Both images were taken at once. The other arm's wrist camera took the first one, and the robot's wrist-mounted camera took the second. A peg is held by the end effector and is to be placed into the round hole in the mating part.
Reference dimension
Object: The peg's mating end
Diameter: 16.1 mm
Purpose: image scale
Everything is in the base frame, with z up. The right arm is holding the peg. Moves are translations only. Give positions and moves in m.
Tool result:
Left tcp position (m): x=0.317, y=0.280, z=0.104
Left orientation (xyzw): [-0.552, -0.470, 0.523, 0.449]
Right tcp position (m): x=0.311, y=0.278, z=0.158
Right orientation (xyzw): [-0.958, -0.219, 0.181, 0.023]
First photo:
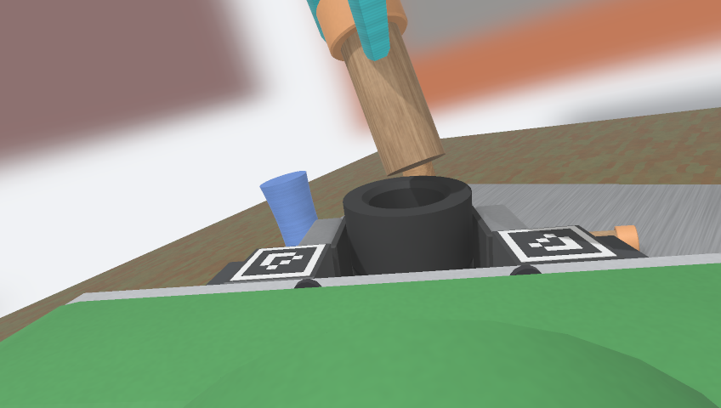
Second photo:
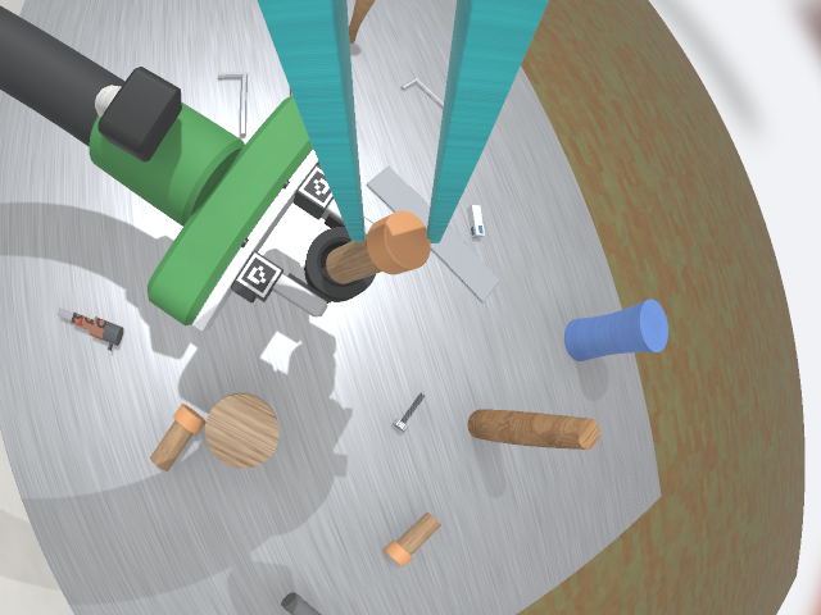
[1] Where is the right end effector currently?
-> x=0.311, y=0.278, z=0.158

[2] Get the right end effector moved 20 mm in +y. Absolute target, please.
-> x=0.311, y=0.298, z=0.158
